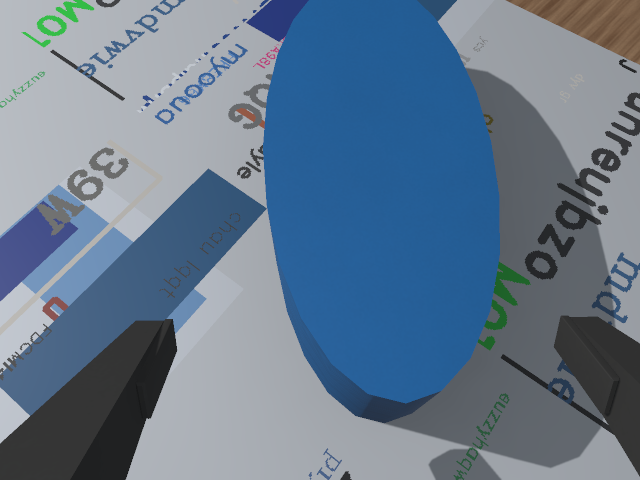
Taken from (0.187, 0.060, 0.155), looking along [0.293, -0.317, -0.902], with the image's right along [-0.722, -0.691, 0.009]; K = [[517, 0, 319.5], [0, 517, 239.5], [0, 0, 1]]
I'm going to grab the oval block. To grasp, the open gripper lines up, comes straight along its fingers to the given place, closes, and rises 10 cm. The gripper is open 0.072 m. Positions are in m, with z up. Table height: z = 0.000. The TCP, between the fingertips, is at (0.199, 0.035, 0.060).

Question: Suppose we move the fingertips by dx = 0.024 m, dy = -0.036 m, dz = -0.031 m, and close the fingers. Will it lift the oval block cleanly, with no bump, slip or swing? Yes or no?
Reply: Yes

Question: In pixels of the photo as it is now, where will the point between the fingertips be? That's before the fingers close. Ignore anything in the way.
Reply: (378, 213)
